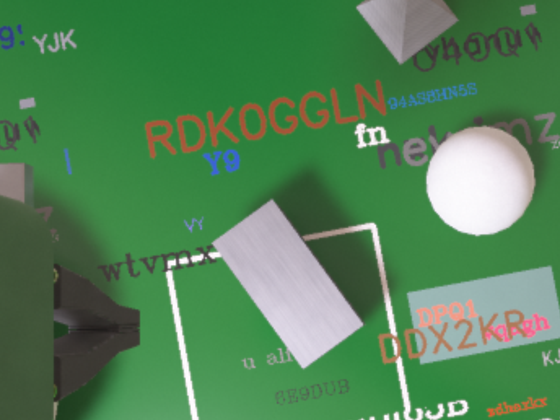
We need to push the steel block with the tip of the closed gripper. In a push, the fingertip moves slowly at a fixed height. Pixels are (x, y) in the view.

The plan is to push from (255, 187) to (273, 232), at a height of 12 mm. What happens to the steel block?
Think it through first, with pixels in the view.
In the view, it goes mostly down.
The center of mass is at (291, 285).
The push's line passes through the center of mass.
Pushing down, through the center of mass, slides it with almost no turn.
Answer: It slides along with almost no turn.
